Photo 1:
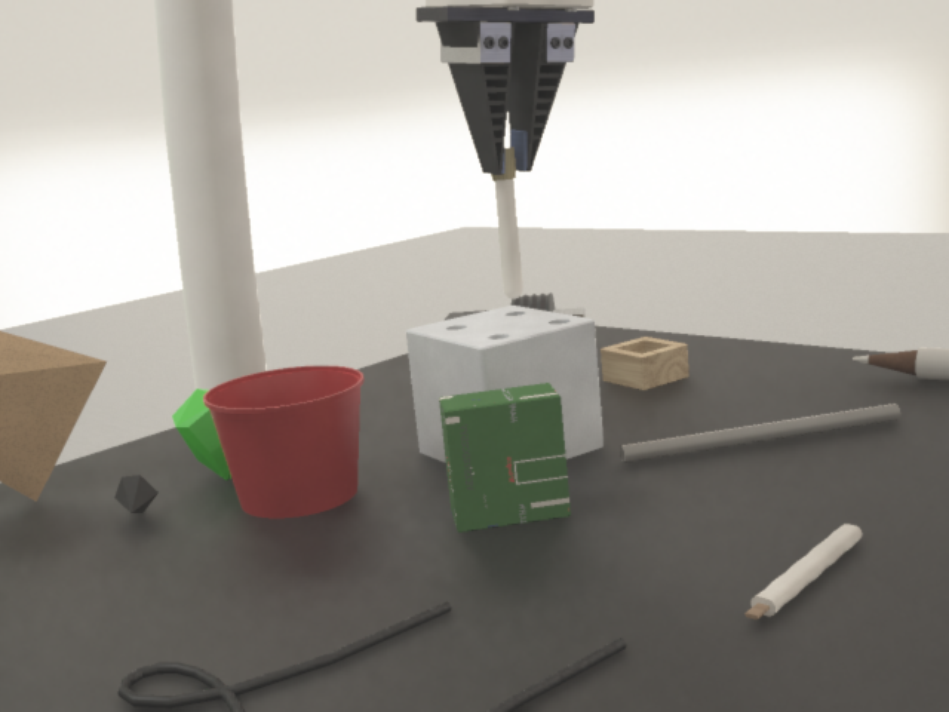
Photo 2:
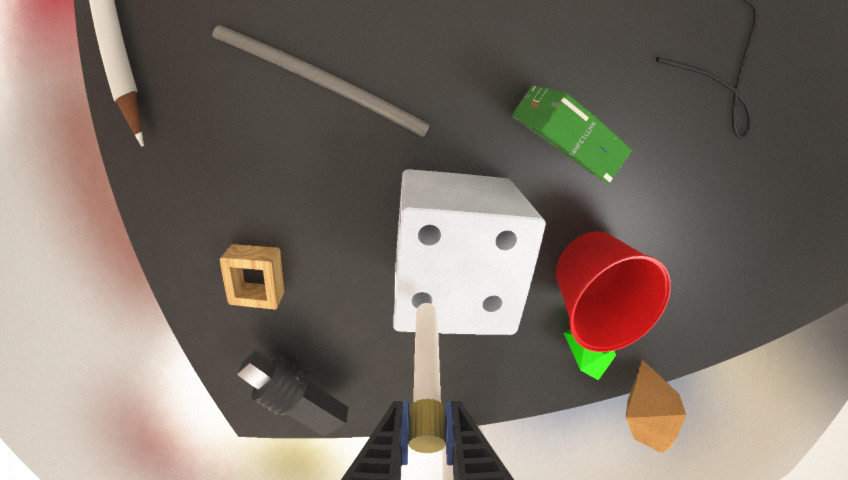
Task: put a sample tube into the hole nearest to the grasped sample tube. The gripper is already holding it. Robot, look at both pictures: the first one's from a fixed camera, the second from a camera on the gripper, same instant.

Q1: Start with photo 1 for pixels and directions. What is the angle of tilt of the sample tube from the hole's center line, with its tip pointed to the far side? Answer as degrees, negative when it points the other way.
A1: -4
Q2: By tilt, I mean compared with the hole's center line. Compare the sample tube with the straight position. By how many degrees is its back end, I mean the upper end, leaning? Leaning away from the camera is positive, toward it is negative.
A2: +4°
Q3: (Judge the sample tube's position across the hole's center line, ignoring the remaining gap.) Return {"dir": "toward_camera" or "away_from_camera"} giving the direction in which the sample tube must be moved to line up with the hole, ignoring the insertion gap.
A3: {"dir": "away_from_camera"}
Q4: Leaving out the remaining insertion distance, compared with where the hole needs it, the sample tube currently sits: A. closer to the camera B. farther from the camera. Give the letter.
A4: A
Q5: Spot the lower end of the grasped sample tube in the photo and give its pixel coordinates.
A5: (514, 298)
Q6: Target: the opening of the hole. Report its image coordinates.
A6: (515, 313)
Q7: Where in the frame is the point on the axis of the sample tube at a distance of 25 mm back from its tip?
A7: (509, 245)
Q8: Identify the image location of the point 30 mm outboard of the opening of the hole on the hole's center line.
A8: (509, 250)
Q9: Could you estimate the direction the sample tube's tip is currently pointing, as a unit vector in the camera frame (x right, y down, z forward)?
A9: [0.09, 0.98, 0.17]
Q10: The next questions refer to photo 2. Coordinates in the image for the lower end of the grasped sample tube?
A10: (426, 307)
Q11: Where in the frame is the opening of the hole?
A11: (422, 300)
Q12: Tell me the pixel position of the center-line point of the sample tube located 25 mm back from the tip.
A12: (426, 346)
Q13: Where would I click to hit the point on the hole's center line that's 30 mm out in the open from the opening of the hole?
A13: (425, 343)
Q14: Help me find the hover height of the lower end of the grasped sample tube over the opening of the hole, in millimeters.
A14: 7.7 mm
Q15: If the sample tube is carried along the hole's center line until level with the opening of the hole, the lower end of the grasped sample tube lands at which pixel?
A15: (425, 297)
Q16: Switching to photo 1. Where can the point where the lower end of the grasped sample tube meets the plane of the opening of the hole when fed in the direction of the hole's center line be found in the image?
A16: (515, 314)
